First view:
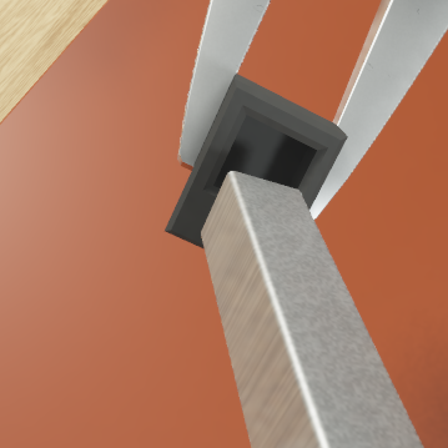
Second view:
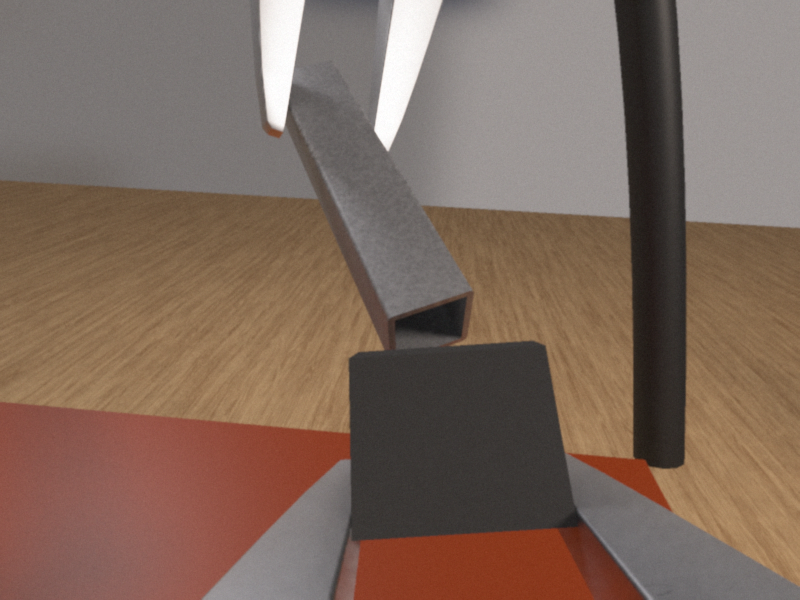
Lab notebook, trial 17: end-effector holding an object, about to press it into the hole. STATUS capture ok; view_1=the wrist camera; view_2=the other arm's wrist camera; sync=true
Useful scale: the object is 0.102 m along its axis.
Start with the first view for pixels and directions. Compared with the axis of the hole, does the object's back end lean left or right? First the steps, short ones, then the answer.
Leading end at (250, 213)
50 mm back along its center line: (301, 357)
If it were straight, that would be at (248, 284)
The difference has a component of 53.2 px right
At about 5.46 px/mm, that's 53.2 / 5.46 = 9.7 mm
Its back end leans asin(9.7 / 50) = 11° that way, so its leading end points left
=> right
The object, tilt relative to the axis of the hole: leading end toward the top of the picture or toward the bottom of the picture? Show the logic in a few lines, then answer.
Leading end at (250, 213)
50 mm back along its center line: (301, 357)
If it were straight, that would be at (248, 284)
The difference has a component of 82.3 px toward the bottom of the picture
At about 5.01 px/mm, that's 82.3 / 5.01 = 16.4 mm
Its back end leans asin(16.4 / 50) = 19° that way, so its leading end points toward the top of the picture
=> up
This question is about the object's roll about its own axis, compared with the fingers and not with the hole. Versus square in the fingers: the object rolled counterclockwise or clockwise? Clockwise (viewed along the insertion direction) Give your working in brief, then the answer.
Across its leading end, its midline runs from (213, 203) to (286, 223)
Square in the fingers, that would run from (211, 221) to (289, 206)
So it's rolled about 29° clockwise
=> clockwise
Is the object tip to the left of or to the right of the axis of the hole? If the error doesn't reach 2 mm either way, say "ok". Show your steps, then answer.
Leading end at (250, 213), hole at (265, 169)
Gap along the axis ≈ 12.4 mm
Pushed straight in, it lands at (251, 202)
Its miss has a component of 14.4 px left
Scale that way ≈ 3.77 px/mm
Offset = 14.4 / 3.77 = 3.8 mm
=> left
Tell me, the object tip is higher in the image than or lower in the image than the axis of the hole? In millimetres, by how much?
8.8 mm lower
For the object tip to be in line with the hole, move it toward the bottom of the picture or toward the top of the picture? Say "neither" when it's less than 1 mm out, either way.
up
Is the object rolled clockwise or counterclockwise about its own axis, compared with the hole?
counterclockwise
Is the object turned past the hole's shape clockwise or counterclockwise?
counterclockwise
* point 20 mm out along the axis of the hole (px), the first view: (266, 185)
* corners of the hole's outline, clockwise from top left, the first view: (246, 115), (317, 151), (282, 220), (212, 187)
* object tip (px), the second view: (430, 329)
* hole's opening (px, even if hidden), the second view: (439, 371)
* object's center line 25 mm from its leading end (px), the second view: (390, 253)
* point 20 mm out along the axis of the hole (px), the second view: (431, 280)
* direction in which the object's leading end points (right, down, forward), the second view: [0.37, 0.74, -0.56]
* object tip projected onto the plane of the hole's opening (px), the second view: (435, 383)
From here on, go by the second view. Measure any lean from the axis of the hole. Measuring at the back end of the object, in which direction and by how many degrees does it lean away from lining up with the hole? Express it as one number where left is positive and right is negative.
+19°
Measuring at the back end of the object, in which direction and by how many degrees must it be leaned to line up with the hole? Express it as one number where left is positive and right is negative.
-19°
